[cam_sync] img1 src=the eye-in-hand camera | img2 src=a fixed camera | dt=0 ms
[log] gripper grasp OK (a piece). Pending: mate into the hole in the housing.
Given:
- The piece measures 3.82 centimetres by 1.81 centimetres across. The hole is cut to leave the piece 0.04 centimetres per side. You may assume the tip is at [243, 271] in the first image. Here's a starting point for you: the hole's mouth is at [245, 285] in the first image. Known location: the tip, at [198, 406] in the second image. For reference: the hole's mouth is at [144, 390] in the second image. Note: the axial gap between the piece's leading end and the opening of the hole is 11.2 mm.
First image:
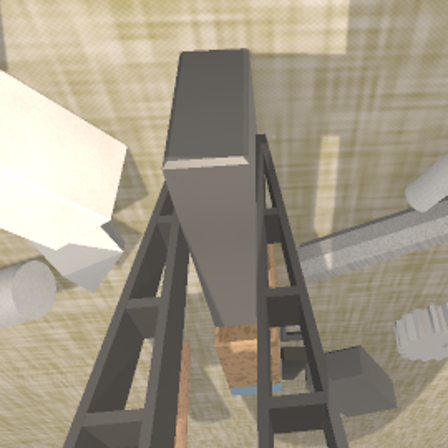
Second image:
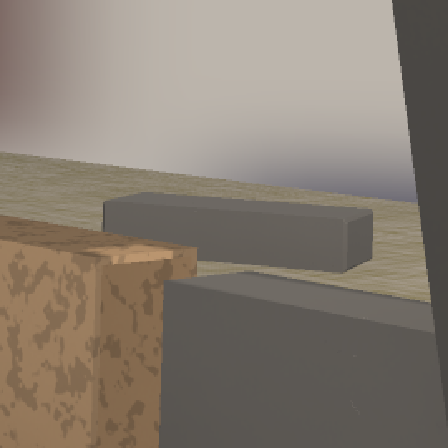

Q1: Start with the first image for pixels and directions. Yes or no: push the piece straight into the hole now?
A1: Yes. It's lined up and straight, so guide it straight in.
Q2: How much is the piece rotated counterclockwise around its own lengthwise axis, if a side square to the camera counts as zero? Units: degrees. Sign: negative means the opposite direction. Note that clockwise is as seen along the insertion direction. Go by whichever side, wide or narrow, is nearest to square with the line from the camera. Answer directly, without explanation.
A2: -11
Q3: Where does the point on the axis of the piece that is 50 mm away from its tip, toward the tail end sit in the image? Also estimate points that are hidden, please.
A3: [227, 191]
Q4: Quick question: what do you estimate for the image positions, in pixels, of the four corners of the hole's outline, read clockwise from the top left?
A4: [222, 240], [269, 236], [272, 338], [218, 342]
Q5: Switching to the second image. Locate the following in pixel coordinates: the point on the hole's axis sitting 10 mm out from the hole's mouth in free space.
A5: [192, 403]
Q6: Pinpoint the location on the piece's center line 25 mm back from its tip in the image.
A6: [335, 443]
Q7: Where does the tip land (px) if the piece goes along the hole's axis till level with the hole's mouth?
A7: [144, 391]
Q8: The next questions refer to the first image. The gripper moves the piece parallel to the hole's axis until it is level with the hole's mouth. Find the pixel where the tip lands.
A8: [246, 285]
